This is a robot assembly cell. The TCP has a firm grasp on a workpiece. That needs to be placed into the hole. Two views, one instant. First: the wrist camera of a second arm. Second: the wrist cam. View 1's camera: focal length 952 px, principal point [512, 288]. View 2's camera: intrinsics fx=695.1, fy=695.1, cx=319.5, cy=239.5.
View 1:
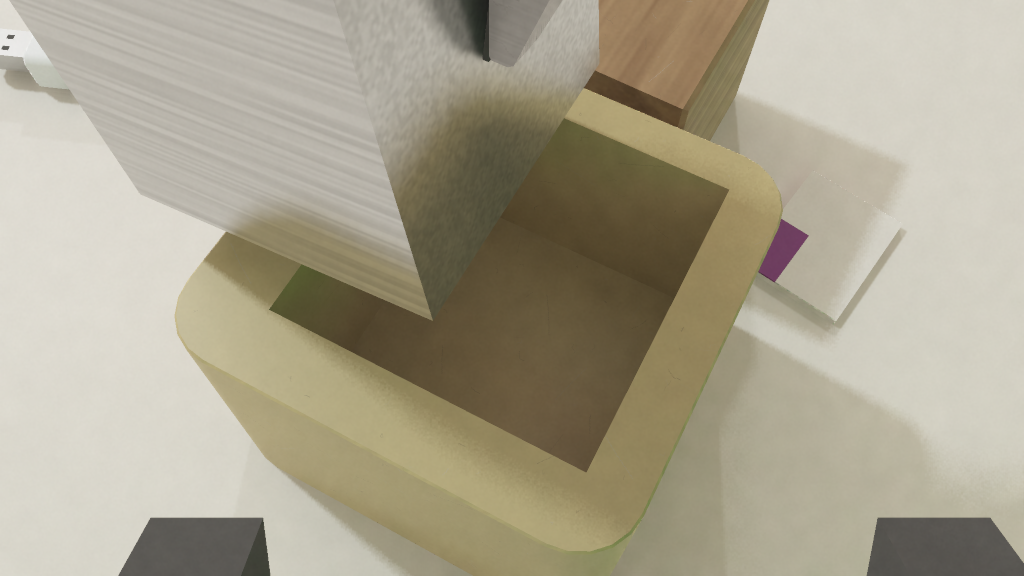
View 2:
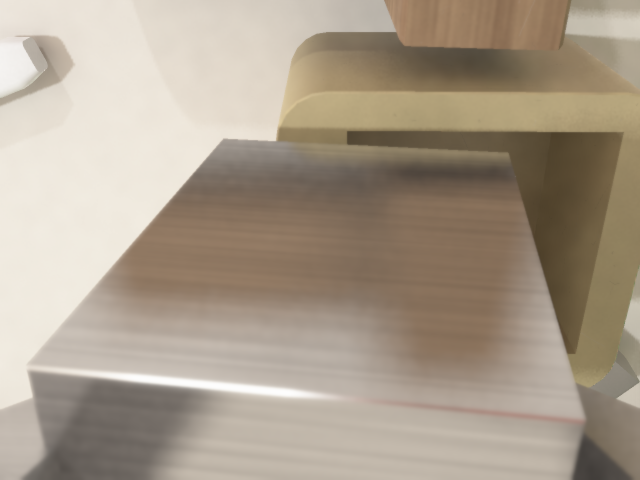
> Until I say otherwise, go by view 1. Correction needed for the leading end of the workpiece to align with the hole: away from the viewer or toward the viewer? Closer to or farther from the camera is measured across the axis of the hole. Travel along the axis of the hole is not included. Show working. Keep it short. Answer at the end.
View 1: leading end at [375, 128], hole at [507, 247]
View 2: leading end at [358, 270], hole at [470, 251]
Let g be the gap along the axis, d the offset away from view 1's camera, and s the offset to the right in view 1
s ≈ -19.3 mm
In view 1 it looks 18.3 mm out along the axis: 0.49 g + 0.86 d + 0.11 s = 18.3
In view 2 it looks -3.9 mm out along the axis: 0.52 g - 0.84 d - 0.17 s = -3.9
Solving: g = 12.8 mm, d = 16.5 mm
So: toward
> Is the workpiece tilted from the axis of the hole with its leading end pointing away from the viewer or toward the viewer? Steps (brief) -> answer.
Leading end at [375, 128]
20 mm back along its center line: [345, 32]
If it were straight, that would be at [358, 41]
The difference has a component of 11.2 px away from the viewer
At about 5.51 px/mm, that's 11.2 / 5.51 = 2.0 mm
Its tail end leans asin(2.0 / 20) = 6° that way, so its leading end points toward the viewer
So: toward
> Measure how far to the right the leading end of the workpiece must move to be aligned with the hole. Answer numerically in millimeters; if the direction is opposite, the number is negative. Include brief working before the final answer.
Leading end at [375, 128], hole at [507, 247]
Gap along the axis ≈ 12.7 mm
Pushed straight in, it lands at [383, 173]
Its miss has a component of 116.6 px to the left
Scale that way ≈ 6.04 px/mm
Offset = 116.6 / 6.04 = 19.3 mm
So: 19.3
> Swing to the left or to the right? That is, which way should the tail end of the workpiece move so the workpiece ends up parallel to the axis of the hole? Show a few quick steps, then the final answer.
Leading end at [375, 128]
20 mm back along its center line: [345, 32]
If it were straight, that would be at [358, 41]
The difference has a component of 13.0 px to the left
At about 7.24 px/mm, that's 13.0 / 7.24 = 1.8 mm
Its tail end leans asin(1.8 / 20) = 5° that way, so its leading end points to the right
So: right
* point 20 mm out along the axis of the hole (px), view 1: [509, 178]
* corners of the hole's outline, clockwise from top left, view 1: [444, 66], [729, 189], [586, 472], [268, 309]
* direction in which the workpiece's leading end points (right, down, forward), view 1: [0.09, 0.53, 0.84]
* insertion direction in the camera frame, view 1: [-0.01, 0.46, 0.89]
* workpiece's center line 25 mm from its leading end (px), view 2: [344, 340]
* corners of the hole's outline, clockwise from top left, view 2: [347, 130], [623, 132], [575, 354], [342, 352]
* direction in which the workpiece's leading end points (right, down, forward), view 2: [0.15, -0.44, 0.89]
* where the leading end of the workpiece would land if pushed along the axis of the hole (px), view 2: [356, 240]
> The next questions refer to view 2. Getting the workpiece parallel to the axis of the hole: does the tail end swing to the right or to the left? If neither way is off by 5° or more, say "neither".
right
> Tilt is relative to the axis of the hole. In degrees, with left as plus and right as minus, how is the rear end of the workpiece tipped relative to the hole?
+7°
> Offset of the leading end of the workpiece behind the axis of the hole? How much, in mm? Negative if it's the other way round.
-8.8
